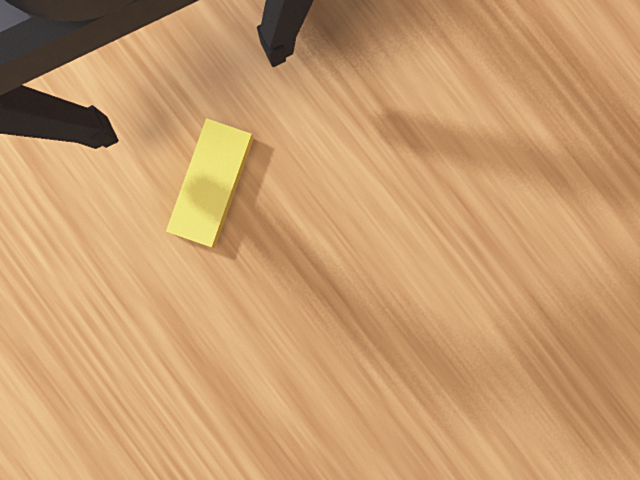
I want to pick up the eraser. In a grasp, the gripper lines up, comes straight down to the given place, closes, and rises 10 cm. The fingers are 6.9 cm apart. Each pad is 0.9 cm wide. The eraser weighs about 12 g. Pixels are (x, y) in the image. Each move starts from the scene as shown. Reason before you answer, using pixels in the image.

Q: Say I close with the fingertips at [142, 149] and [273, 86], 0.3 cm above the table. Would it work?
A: Way in: clear.
The fingers overlap it by 0.9 cm from their tips.
They meet a corner or a slope.
That's too steep for friction to hold.
Answer: No

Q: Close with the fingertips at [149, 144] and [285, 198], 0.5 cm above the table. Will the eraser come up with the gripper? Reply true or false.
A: Way in: clear.
The fingers overlap it by 0.7 cm from their tips.
Width at the pads: 2.1 cm
Once gripped, the pads press on it head-on.
Weight: about 12 g
Center of mass: [210, 184], 0.7 cm horizontally from the middle of where it's gripped
The pads can hold that.
Answer: true

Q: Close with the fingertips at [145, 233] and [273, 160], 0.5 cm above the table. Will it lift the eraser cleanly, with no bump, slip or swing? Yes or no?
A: Way in: clear.
The fingers overlap it by 0.7 cm from their tips.
Width at the pads: 4.4 cm
Once gripped, the pads press on it head-on.
Weight: about 12 g
Center of mass: [210, 184], 0.8 cm horizontally from the middle of where it's gripped
The pads can hold that.
Answer: Yes
